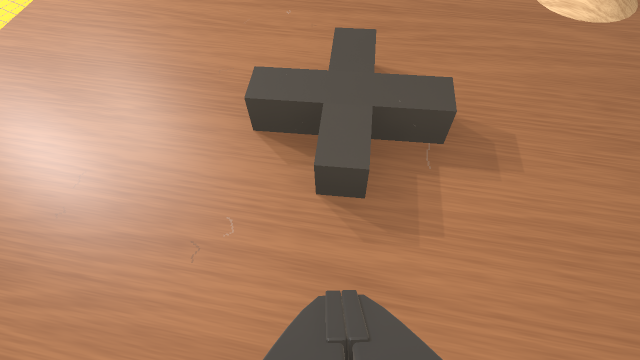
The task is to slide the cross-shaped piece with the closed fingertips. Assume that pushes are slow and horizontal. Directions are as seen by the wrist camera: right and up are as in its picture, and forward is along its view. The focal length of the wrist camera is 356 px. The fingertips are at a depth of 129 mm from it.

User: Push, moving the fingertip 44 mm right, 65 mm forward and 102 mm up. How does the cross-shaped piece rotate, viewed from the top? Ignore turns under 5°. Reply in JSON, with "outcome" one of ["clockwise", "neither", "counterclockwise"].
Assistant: {"outcome": "counterclockwise"}

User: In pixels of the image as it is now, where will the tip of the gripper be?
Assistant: (415, 77)

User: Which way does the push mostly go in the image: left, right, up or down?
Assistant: up

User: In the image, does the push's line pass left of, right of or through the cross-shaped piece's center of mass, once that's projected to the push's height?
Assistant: Right of it

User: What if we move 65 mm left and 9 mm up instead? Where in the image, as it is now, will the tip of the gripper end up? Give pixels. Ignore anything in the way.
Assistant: (160, 282)
